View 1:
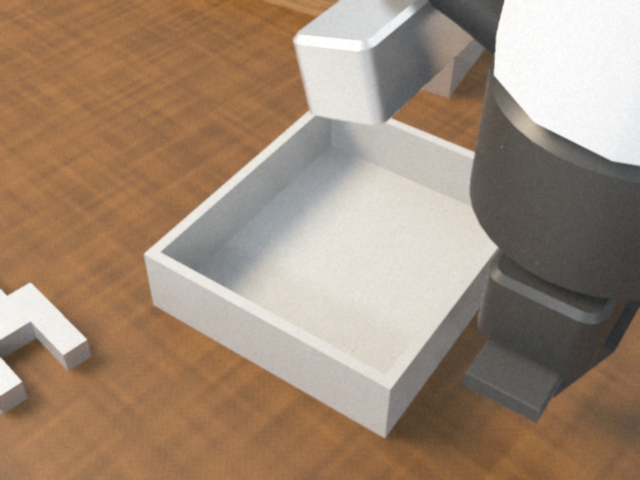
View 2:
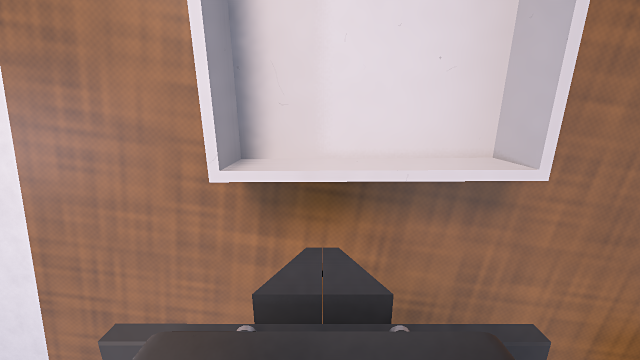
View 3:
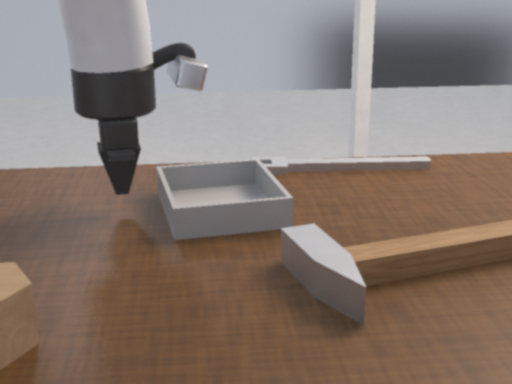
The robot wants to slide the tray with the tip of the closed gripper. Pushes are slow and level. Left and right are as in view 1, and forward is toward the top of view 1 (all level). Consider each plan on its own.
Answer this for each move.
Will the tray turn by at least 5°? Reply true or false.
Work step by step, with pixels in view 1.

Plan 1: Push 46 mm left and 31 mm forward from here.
Center of mass: (352, 251)
Path: (545, 376) to (399, 303)
Looking along the push, its line passes 20 mm left of the center of mass.
Pushing on the left turns it clockwise.
Answer: true

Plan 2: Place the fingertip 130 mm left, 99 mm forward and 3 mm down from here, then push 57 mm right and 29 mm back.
Center of mass: (352, 251)
Path: (183, 181) to (322, 231)
Looking along the push, its line passes 1 mm right of the center of mass.
That leaves almost no lever to turn it.
Answer: false
